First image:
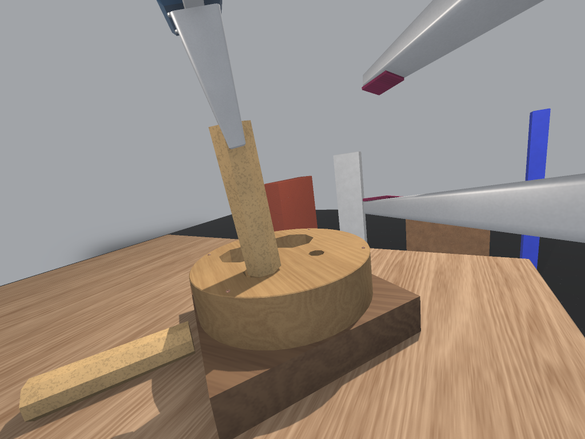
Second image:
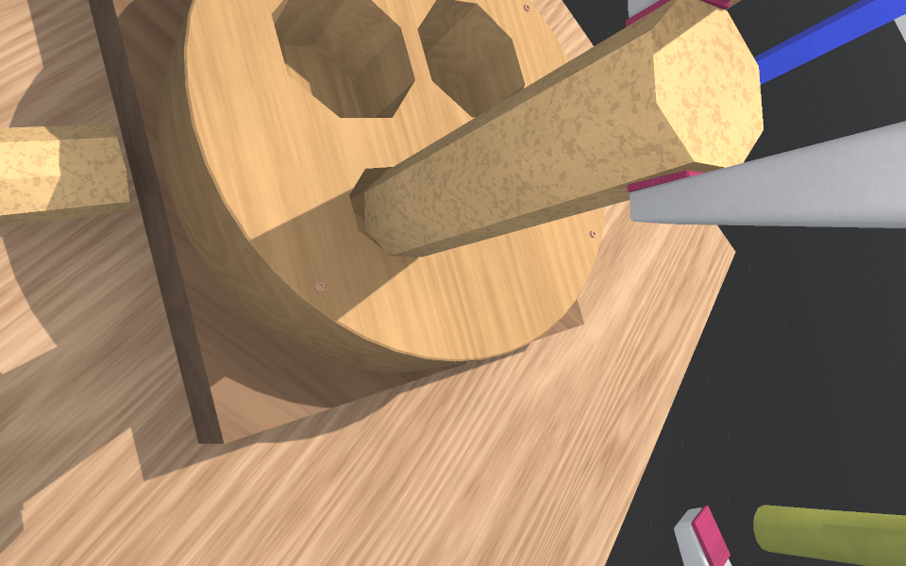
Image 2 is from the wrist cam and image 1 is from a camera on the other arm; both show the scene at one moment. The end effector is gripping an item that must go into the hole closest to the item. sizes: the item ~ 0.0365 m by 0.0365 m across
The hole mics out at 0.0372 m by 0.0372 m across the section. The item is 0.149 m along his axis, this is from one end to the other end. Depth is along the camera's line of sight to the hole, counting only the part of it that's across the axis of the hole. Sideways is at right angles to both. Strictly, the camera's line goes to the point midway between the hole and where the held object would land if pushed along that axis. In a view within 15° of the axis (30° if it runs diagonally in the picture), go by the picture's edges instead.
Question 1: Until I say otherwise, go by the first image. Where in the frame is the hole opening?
(260, 269)
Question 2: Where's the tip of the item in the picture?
(263, 267)
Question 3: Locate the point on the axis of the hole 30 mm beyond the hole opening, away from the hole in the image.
(256, 244)
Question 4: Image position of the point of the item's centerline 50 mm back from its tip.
(253, 225)
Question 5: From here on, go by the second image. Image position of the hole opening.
(392, 208)
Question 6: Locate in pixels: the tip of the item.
(404, 214)
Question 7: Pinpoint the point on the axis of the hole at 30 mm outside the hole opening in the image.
(429, 184)
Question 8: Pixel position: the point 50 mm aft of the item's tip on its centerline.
(467, 187)
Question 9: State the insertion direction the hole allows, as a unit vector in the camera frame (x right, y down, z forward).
[-0.57, 0.21, 0.79]
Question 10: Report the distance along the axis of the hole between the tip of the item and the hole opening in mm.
3.9 mm
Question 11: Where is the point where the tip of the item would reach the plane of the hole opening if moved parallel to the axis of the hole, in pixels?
(400, 216)
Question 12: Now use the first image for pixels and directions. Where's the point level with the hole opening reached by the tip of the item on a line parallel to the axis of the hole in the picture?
(264, 270)
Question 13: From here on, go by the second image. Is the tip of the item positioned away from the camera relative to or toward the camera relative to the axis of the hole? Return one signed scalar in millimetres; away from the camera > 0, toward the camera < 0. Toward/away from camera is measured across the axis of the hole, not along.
1.3
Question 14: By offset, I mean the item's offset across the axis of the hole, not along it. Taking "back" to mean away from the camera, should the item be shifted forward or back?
forward
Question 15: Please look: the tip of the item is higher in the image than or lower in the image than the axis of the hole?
lower
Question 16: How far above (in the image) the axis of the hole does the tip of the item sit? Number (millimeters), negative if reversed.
-4.8
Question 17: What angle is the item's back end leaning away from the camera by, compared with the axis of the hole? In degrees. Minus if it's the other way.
-7
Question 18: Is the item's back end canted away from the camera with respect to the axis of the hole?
no
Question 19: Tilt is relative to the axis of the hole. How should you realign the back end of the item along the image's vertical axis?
Tilt it up
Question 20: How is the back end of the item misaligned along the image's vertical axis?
Tilted down
